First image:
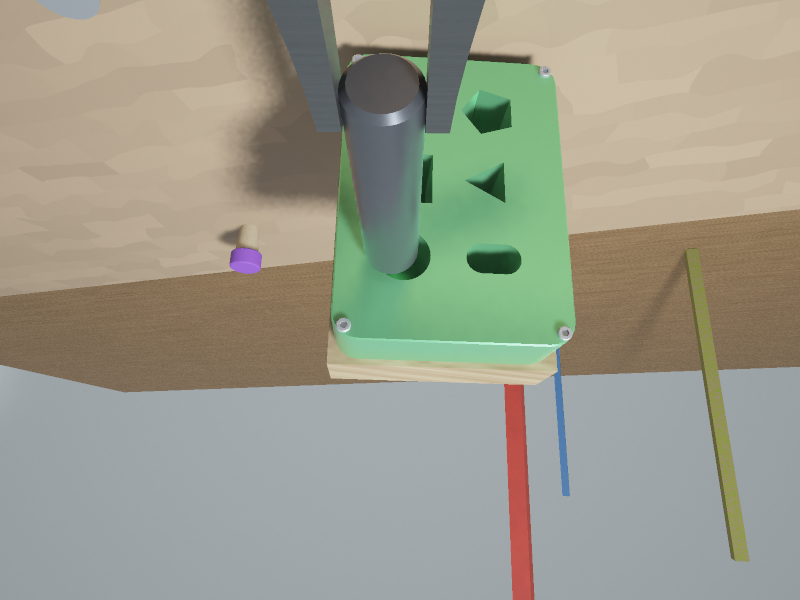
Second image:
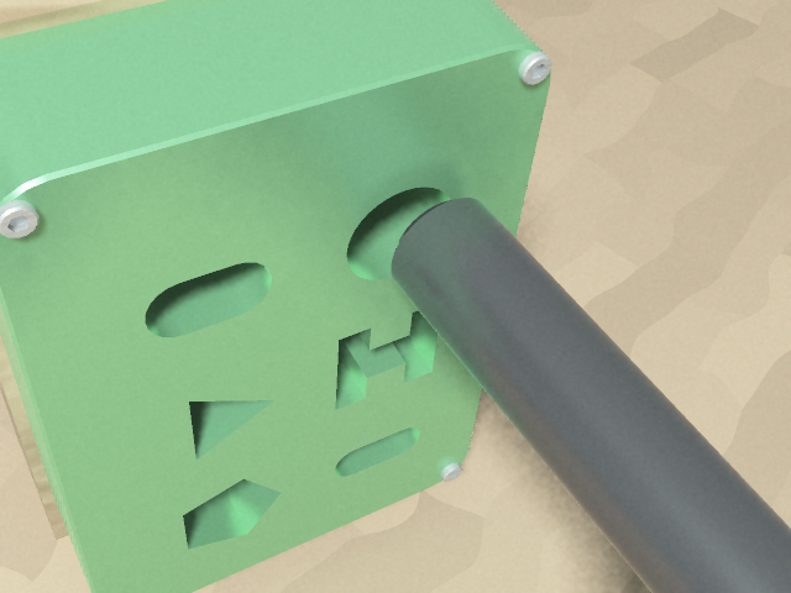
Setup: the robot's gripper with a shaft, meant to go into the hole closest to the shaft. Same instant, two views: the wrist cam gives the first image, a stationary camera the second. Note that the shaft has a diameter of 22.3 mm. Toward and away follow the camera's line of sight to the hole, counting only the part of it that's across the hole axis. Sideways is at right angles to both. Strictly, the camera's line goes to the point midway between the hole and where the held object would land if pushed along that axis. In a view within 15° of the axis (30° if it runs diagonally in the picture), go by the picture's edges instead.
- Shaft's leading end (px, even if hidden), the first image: (391, 251)
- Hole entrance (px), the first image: (403, 254)
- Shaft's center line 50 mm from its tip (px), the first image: (387, 189)
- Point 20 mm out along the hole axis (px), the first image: (407, 234)
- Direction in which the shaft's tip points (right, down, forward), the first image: [0.01, 0.33, 0.95]
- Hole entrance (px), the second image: (401, 235)
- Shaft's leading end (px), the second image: (434, 238)
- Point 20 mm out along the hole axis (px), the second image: (454, 307)
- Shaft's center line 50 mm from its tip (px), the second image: (602, 428)
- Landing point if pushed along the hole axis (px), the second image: (425, 226)
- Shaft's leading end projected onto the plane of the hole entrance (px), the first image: (390, 254)

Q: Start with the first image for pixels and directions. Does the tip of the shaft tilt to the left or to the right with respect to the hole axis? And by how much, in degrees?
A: Right, 4°

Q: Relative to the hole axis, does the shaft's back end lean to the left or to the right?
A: Left

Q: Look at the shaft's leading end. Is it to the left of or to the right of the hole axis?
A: Left

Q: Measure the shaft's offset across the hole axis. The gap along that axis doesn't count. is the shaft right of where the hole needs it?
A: no

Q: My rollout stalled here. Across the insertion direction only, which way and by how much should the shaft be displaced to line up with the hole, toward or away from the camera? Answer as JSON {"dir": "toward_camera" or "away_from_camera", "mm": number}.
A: {"dir": "away_from_camera", "mm": 1}
